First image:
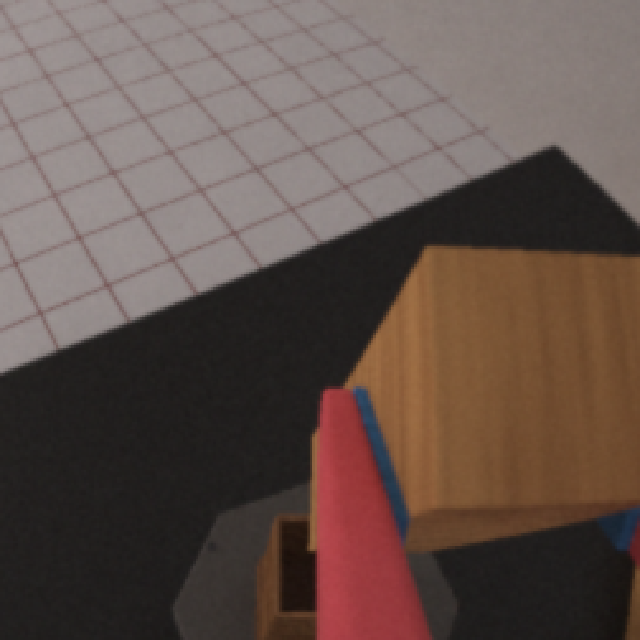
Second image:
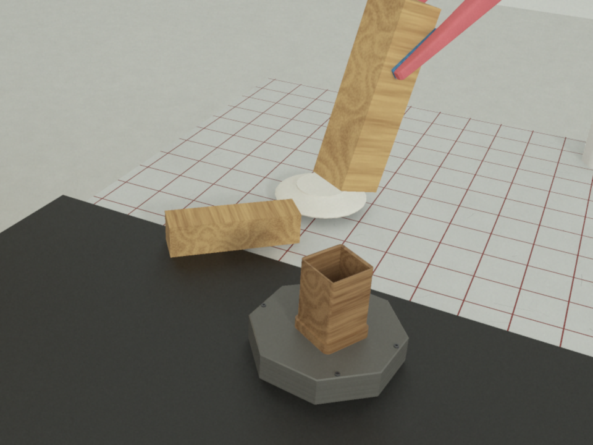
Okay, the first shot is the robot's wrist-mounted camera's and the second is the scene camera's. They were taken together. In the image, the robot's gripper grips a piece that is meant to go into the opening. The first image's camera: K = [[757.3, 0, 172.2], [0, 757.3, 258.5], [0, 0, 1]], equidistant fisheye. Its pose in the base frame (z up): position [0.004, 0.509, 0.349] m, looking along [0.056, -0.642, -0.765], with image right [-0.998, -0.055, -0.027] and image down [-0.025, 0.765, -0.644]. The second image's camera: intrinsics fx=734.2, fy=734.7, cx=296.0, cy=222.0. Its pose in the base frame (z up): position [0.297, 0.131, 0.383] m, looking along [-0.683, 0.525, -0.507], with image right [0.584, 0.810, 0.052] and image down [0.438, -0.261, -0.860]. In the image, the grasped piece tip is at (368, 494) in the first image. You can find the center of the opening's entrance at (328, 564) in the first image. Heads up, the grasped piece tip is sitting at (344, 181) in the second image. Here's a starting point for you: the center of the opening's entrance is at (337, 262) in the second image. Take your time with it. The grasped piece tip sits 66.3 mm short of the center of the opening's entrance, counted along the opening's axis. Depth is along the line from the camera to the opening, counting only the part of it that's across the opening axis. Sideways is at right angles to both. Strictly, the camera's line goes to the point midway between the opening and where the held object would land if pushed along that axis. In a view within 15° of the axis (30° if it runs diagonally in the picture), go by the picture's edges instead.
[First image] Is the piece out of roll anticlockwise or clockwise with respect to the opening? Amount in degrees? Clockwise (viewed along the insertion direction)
clockwise, 2 degrees
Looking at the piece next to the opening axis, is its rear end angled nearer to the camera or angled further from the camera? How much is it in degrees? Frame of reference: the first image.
nearer, 15 degrees
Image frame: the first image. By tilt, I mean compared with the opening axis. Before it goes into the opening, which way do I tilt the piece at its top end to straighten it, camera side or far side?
Far side
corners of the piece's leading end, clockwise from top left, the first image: (312, 436), (424, 439), (423, 551), (308, 551)
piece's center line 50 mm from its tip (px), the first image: (411, 468)
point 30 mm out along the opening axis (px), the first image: (343, 537)
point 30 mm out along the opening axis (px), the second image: (340, 227)
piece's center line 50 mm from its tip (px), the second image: (367, 112)
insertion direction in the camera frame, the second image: [-0.05, 0.86, 0.51]
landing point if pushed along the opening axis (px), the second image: (336, 262)
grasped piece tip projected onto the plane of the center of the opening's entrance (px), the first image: (331, 564)
